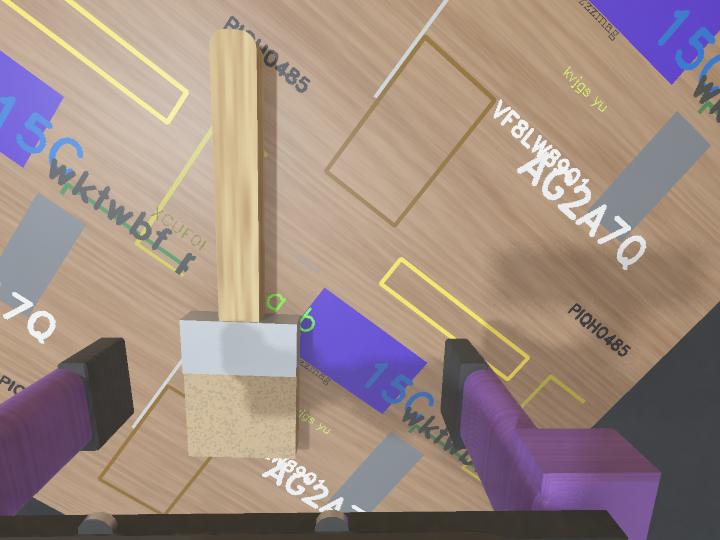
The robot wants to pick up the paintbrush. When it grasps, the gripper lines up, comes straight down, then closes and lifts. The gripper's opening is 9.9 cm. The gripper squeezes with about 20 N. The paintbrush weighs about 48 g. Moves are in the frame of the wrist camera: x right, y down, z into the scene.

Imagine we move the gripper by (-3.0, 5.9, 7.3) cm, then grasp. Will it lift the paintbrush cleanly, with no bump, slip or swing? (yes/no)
yes
